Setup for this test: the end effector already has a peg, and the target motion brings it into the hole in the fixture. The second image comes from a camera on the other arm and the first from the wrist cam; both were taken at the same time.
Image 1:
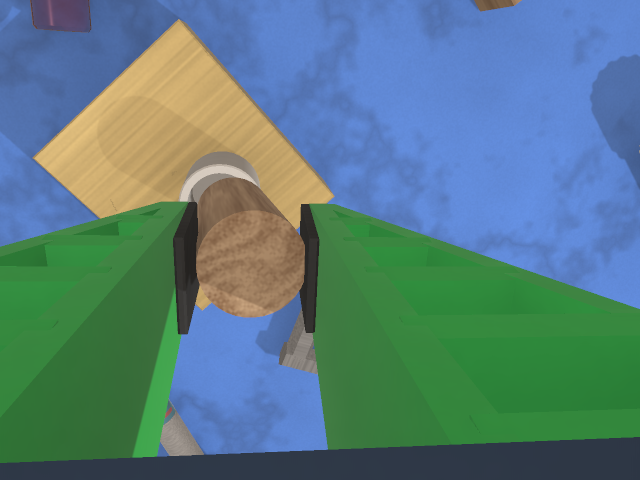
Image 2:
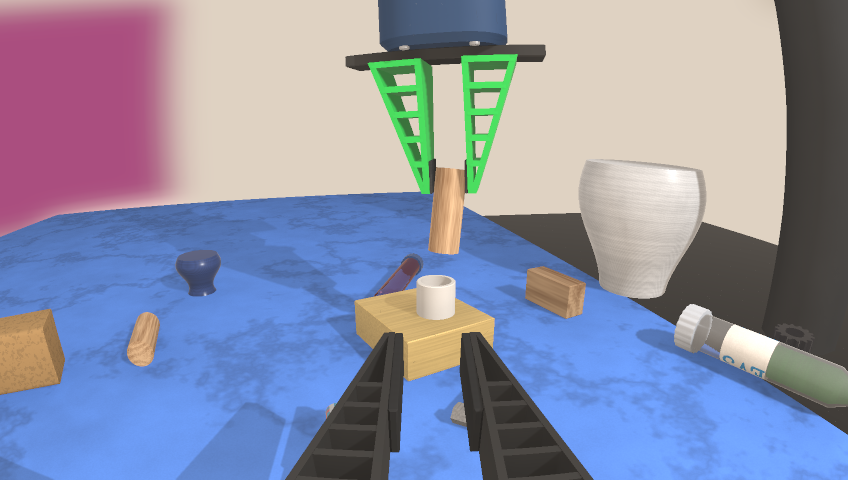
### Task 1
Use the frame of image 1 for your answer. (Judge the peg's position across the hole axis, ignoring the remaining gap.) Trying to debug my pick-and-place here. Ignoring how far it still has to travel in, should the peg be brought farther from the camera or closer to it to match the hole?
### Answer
Farther

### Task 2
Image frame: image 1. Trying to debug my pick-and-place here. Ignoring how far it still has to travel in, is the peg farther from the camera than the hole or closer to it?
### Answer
Closer

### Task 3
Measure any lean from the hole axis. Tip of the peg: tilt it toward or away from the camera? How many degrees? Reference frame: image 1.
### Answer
Toward, 7°

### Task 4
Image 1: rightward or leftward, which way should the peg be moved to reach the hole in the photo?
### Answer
leftward

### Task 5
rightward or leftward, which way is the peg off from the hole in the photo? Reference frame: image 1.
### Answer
rightward

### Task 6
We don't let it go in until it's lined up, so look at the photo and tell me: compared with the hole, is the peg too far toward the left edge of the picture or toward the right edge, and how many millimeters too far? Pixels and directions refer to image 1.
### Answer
Toward the right edge, 3 mm

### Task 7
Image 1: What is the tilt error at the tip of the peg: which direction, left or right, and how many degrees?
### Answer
Left, 4°
